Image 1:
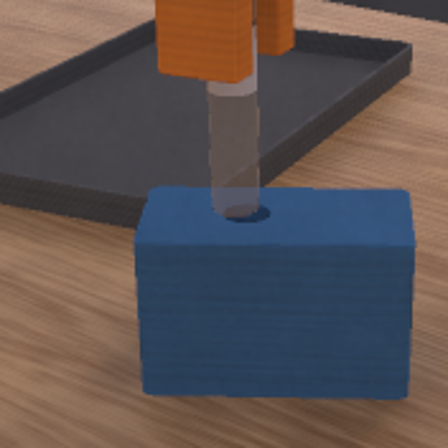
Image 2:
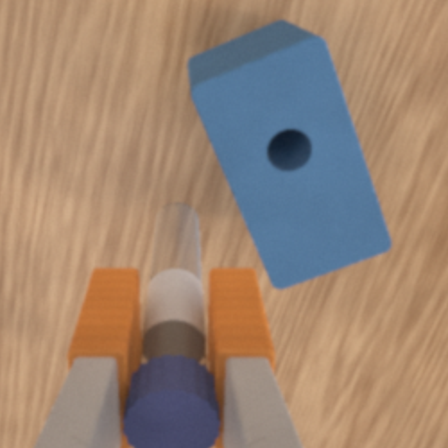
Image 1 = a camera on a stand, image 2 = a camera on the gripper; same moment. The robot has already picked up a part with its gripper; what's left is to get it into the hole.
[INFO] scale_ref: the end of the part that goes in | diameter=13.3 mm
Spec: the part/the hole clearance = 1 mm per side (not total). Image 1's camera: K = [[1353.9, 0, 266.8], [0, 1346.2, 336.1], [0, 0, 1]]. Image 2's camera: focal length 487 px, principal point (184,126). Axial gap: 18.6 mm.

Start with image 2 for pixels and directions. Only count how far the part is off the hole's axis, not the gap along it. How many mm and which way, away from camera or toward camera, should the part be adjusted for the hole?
4.6 mm toward the camera.
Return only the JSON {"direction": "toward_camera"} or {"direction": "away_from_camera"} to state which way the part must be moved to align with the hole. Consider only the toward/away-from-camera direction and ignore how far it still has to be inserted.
{"direction": "toward_camera"}
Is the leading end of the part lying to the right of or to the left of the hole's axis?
Left
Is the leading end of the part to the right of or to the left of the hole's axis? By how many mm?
40.8 mm left
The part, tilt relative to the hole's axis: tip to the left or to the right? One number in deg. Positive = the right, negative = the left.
1
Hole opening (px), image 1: (246,213)
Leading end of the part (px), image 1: (236,209)
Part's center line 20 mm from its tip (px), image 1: (234,142)
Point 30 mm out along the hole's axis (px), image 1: (245,122)
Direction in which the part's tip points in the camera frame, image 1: [0.02, 0.87, 0.48]
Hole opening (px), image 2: (289,150)
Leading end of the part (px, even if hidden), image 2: (177,220)
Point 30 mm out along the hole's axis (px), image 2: (313,188)
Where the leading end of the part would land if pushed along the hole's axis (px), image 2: (176,194)
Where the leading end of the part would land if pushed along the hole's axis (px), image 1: (237,269)
